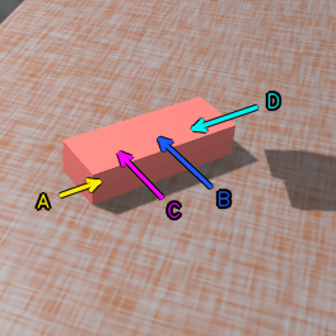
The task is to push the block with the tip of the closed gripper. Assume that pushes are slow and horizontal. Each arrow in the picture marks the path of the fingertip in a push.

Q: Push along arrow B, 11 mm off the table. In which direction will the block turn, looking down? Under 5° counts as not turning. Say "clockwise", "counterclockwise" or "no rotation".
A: counterclockwise
